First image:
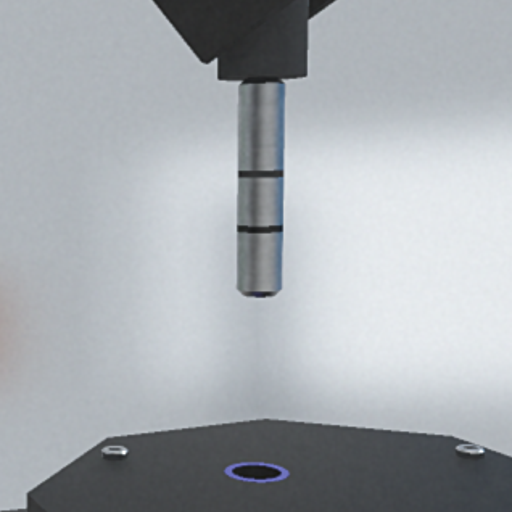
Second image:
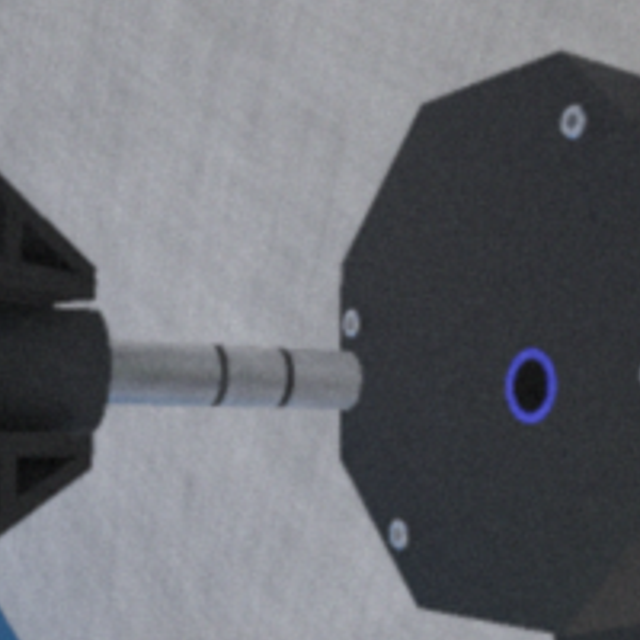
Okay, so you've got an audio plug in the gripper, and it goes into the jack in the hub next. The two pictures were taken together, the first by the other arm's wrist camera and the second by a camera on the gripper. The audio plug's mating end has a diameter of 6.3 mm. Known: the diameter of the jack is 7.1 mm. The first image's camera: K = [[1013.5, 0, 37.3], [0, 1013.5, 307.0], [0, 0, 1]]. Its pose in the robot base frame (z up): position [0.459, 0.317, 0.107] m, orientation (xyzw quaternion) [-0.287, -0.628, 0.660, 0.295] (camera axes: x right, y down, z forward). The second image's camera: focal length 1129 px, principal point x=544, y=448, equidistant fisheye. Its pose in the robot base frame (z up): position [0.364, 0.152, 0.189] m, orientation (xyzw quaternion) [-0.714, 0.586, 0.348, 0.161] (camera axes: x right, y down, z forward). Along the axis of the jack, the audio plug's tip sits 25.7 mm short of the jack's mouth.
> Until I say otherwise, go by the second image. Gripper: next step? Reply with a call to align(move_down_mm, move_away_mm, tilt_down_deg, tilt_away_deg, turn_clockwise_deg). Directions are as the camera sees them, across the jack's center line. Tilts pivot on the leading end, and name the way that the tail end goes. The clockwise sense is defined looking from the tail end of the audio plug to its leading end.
align(-0.3, 0.1, 0, 0, 0)
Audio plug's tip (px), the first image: x=259, y=295
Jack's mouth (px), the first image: x=256, y=472
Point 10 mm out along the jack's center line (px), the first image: x=257, y=404
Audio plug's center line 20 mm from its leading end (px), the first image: x=260, y=151
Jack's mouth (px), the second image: x=530, y=385
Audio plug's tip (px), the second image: x=352, y=380
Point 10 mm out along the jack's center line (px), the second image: x=466, y=382
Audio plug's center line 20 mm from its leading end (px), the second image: x=184, y=374
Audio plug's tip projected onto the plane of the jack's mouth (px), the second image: x=530, y=388
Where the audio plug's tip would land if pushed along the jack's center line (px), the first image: x=256, y=471
